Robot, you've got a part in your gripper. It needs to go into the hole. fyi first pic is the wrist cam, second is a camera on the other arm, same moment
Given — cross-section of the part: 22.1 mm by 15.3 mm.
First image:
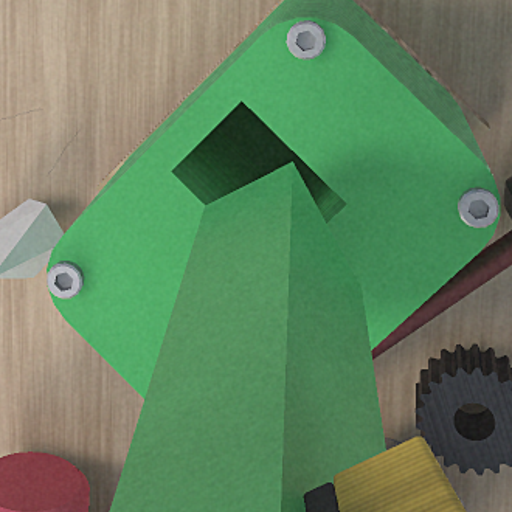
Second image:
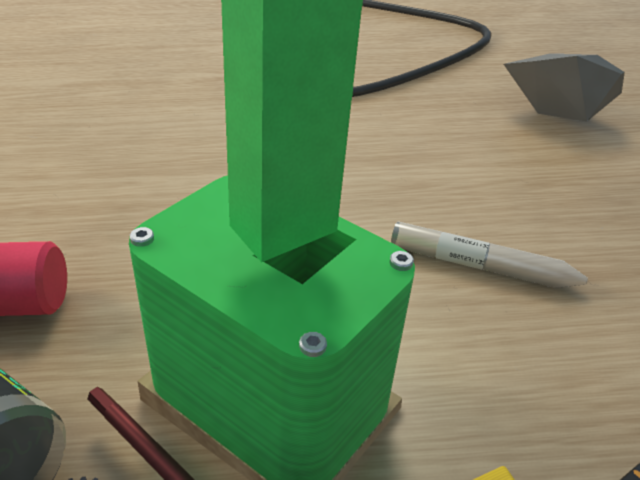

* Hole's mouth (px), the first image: (258, 187)
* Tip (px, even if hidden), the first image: (282, 244)
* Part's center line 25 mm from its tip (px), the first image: (279, 301)
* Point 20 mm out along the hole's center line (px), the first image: (246, 223)
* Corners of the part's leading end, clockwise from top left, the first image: (214, 207), (290, 168), (352, 283), (275, 319)
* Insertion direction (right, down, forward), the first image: [0.17, -0.10, 0.98]
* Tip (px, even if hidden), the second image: (283, 231)
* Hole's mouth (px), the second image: (305, 247)
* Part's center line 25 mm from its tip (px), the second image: (286, 147)
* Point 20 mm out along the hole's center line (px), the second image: (308, 185)
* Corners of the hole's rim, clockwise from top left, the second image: (252, 255), (308, 214), (356, 239), (302, 284)
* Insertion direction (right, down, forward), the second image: [-0.05, 0.77, 0.63]
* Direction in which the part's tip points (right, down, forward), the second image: [-0.07, 0.74, 0.67]
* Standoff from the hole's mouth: 9 mm
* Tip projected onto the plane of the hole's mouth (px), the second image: (282, 259)
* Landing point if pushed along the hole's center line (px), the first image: (286, 227)

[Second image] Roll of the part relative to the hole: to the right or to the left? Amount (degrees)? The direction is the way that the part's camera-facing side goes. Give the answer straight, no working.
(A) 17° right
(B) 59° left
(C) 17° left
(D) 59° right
C

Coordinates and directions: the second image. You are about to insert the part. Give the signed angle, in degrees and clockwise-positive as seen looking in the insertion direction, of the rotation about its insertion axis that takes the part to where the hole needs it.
-17°

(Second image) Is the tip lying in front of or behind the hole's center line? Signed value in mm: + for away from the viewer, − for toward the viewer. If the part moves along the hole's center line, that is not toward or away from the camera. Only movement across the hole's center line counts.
-5

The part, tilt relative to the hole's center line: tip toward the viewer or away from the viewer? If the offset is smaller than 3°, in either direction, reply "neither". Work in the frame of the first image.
neither

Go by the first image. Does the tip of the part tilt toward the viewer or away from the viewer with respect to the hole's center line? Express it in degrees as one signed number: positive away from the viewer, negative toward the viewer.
1
